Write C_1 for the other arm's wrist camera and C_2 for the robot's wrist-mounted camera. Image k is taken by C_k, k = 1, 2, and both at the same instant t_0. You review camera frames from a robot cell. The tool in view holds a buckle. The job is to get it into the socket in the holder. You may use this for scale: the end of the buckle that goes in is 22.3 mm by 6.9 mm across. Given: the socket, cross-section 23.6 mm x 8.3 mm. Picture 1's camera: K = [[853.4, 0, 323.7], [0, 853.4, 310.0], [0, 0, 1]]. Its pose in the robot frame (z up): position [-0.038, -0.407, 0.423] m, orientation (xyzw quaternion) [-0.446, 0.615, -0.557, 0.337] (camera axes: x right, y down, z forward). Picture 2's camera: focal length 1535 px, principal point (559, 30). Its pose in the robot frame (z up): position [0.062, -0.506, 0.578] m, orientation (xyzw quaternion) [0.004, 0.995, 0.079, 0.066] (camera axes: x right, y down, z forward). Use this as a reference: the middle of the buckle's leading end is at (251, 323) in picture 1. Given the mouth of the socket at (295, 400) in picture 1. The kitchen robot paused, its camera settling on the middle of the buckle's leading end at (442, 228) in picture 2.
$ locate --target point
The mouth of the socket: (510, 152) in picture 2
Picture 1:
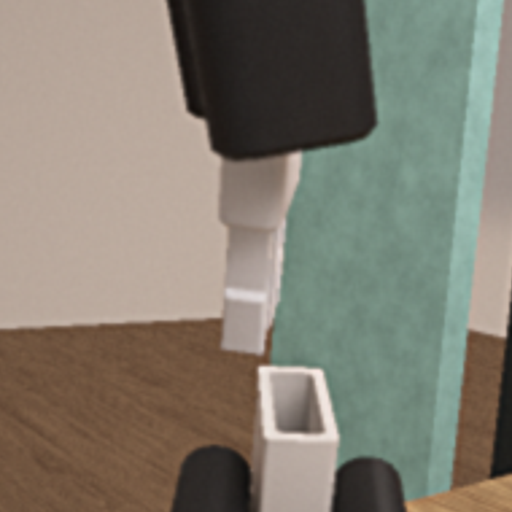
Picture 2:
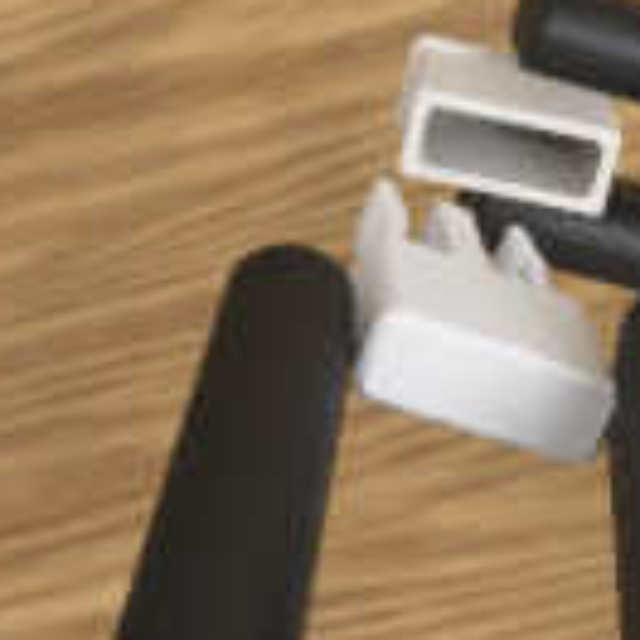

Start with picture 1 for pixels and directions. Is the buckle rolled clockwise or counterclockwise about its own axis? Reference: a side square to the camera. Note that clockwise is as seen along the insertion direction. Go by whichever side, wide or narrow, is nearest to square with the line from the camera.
clockwise
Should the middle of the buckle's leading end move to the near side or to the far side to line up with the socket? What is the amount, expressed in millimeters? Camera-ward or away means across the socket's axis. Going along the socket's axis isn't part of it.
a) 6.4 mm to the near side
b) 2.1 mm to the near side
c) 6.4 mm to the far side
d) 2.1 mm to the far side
a
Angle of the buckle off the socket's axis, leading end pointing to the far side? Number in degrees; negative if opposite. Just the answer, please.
7
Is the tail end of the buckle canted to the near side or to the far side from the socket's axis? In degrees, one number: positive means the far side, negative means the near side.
-7
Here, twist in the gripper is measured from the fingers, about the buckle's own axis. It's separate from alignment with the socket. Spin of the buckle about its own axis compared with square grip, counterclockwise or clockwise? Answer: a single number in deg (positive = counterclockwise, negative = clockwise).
-17
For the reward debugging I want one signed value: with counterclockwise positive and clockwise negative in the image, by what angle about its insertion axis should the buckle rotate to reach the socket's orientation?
10°
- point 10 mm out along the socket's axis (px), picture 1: (300, 347)
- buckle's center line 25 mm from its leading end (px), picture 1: (261, 187)
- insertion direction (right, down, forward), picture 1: [-0.10, 0.93, 0.35]
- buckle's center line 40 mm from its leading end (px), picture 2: (485, 375)
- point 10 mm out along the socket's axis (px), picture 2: (513, 176)
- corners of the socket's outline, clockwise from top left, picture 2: (429, 103), (605, 142), (590, 200), (414, 162)
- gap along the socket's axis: 11.1 mm
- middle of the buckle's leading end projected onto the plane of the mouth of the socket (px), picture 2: (443, 199)
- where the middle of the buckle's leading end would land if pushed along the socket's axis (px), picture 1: (247, 381)
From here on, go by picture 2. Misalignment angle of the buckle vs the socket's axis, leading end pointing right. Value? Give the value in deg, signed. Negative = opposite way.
-7
